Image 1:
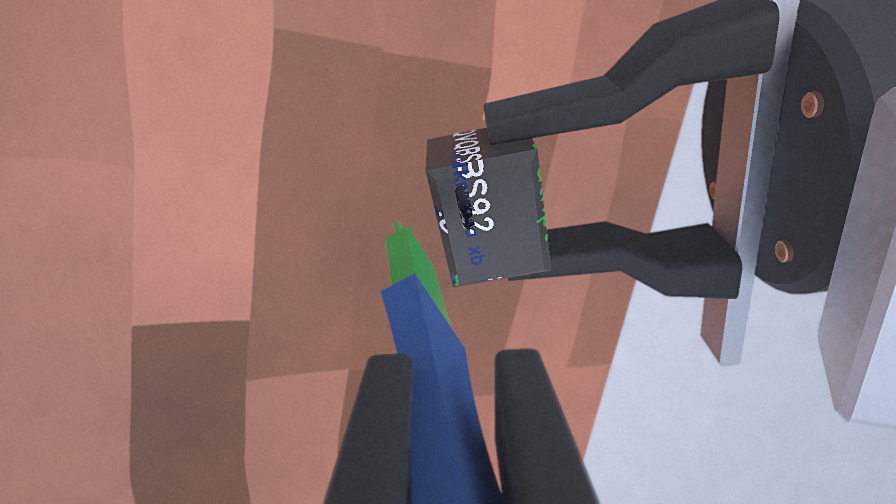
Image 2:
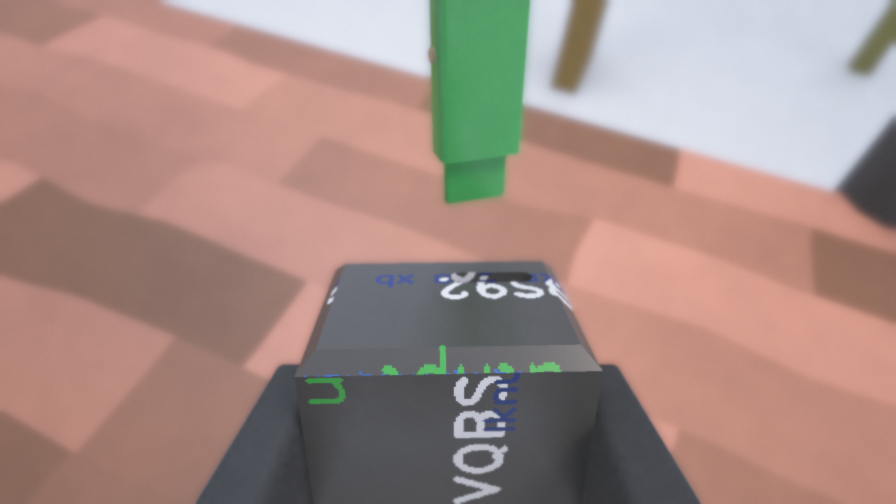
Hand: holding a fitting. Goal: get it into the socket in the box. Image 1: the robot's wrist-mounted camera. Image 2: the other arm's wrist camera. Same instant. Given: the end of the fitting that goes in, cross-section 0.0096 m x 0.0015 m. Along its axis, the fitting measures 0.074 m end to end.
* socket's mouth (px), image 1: (465, 207)
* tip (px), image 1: (406, 237)
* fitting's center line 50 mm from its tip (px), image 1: (445, 413)
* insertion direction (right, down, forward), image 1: [-0.02, -0.51, 0.86]
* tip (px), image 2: (474, 198)
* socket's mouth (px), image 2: (491, 277)
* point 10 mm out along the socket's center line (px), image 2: (494, 204)
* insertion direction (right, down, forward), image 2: [0.00, 0.91, 0.41]
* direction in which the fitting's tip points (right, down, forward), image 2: [0.00, 0.84, 0.55]
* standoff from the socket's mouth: 6 mm
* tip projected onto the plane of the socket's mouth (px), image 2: (473, 237)
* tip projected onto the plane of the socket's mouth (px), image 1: (407, 223)

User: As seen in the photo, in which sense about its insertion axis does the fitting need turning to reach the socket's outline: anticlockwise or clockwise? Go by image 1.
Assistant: clockwise

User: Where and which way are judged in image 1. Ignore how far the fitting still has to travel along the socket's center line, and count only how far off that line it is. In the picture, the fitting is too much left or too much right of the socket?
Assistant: Too much left

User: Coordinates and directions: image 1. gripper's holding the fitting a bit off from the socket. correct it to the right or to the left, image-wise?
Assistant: to the right

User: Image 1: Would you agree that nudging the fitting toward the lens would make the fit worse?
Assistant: No

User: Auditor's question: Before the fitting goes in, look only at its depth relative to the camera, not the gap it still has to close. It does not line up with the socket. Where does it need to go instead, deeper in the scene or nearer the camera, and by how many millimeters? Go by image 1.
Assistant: Nearer the camera, 4 mm

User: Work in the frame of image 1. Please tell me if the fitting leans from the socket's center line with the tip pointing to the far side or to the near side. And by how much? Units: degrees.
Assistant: far side, 1 deg

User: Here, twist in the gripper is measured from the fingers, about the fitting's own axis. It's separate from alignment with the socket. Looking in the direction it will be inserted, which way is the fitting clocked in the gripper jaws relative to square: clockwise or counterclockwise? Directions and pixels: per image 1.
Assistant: Counterclockwise

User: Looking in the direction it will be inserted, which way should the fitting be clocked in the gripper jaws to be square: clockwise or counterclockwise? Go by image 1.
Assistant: Clockwise

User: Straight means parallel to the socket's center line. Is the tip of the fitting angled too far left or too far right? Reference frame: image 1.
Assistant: Too far left
